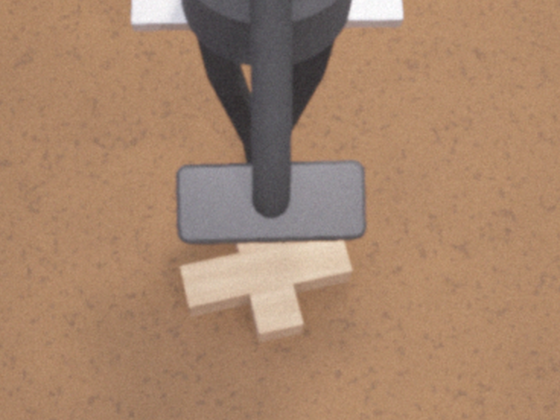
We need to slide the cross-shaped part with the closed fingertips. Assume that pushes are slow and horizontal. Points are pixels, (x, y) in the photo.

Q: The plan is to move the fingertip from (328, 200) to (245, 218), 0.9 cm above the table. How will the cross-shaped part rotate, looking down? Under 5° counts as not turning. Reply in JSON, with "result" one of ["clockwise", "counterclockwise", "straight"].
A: {"result": "counterclockwise"}
